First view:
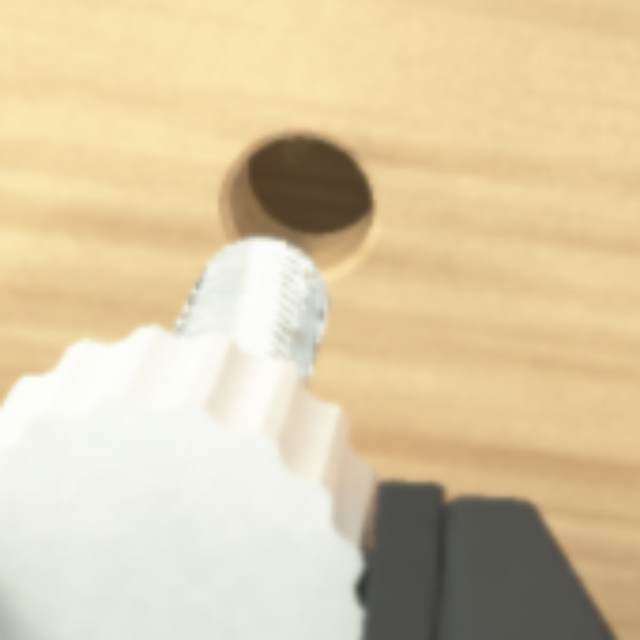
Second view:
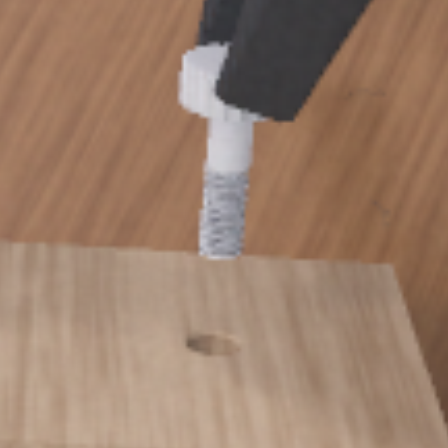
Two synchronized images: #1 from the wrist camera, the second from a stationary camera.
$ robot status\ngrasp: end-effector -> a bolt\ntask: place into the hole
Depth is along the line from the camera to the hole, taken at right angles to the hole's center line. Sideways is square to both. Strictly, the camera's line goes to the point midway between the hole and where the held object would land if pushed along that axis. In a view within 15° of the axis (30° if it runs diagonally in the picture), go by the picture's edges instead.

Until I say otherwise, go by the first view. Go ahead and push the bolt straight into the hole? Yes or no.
Yes. It's lined up and straight, so push it straight in.
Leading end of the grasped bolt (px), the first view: [263, 299]
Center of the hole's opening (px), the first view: [300, 208]
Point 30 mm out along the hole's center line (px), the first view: [196, 476]
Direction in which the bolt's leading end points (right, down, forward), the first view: [0.03, -0.26, 0.96]
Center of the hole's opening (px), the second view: [213, 343]
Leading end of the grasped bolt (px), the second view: [219, 252]
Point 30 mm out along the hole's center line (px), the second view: [233, 134]
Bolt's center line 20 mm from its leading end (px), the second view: [233, 110]
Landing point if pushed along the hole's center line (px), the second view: [211, 343]
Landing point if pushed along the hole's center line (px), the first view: [301, 202]
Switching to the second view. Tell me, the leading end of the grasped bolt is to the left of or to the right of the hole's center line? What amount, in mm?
0 mm
